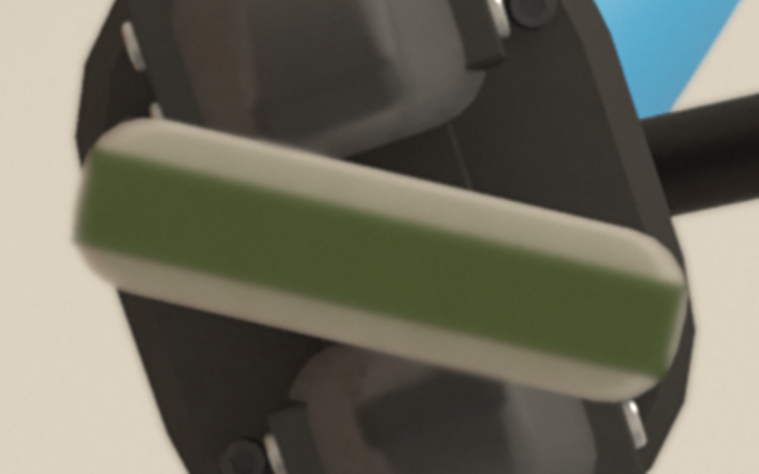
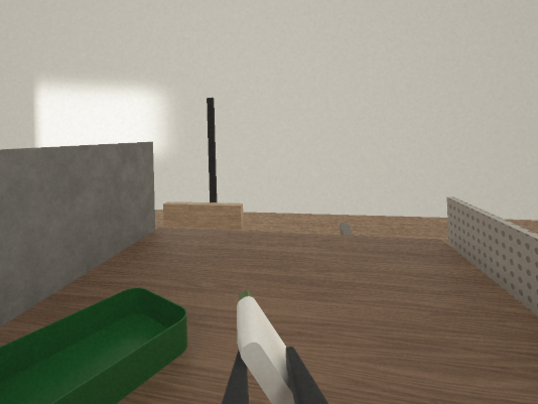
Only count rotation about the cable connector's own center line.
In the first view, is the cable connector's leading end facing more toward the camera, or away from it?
toward

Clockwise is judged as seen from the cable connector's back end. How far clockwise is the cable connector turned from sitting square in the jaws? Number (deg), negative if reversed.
-32

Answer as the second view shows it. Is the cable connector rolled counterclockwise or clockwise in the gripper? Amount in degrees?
counterclockwise, 32°

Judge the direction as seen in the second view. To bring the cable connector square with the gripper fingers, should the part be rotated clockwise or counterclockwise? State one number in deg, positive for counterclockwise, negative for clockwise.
-32

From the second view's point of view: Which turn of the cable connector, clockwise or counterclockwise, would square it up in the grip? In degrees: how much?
clockwise, 32°
